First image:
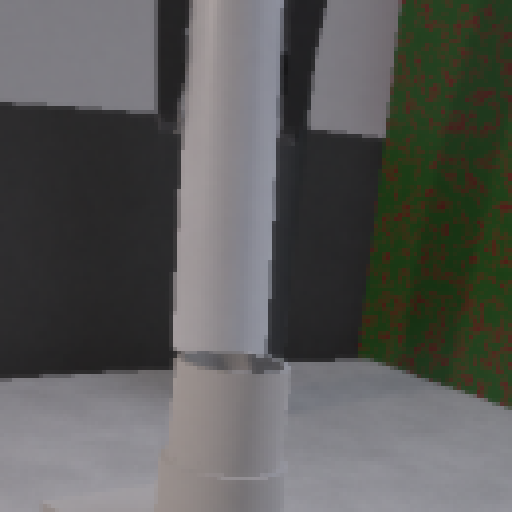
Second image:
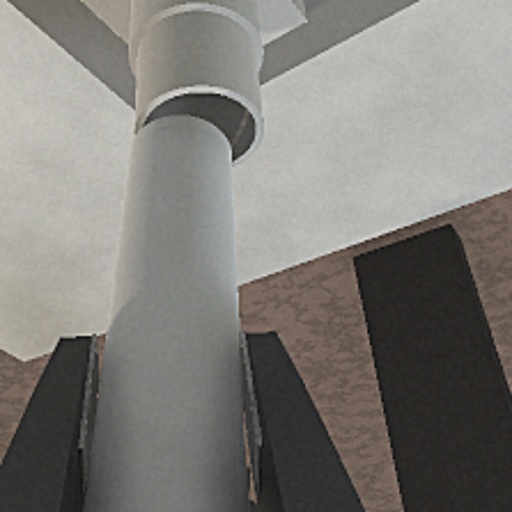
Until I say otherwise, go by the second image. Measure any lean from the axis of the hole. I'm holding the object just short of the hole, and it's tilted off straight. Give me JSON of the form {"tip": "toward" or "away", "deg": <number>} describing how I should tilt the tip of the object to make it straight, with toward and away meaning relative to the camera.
{"tip": "toward", "deg": 10}

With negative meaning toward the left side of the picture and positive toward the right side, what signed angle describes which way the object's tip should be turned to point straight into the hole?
-2°

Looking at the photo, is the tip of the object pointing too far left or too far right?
It's pointing too far right.

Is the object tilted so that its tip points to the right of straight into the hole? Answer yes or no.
yes

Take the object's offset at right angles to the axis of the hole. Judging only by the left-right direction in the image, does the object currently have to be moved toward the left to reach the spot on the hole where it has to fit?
No

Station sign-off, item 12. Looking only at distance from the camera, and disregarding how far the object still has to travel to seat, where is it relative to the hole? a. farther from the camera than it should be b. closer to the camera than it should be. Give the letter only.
a
